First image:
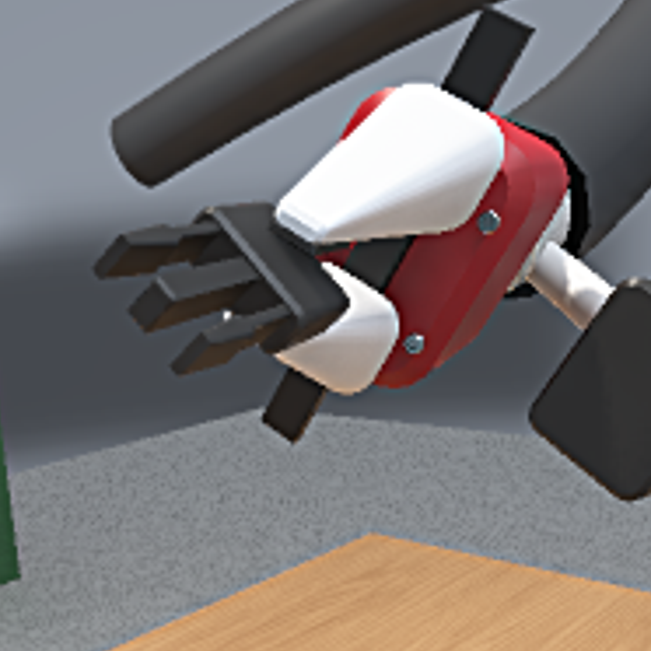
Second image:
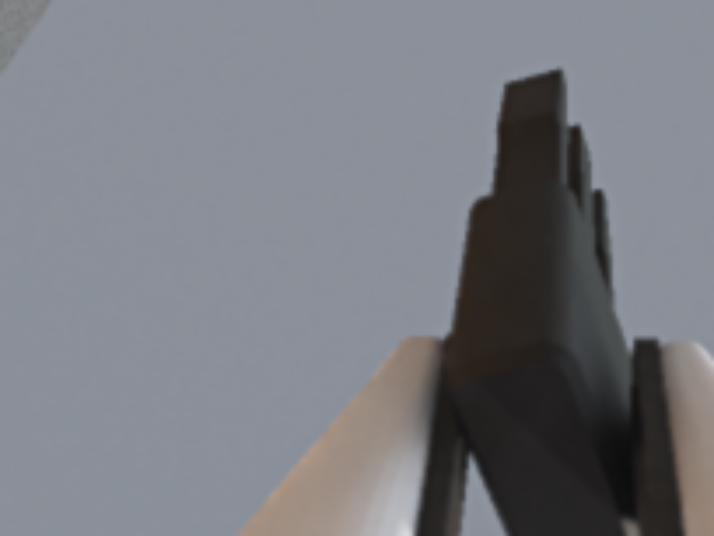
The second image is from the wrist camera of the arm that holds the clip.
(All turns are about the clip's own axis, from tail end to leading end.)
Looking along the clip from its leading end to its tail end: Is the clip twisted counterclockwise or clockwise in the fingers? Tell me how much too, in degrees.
clockwise, 17.7°
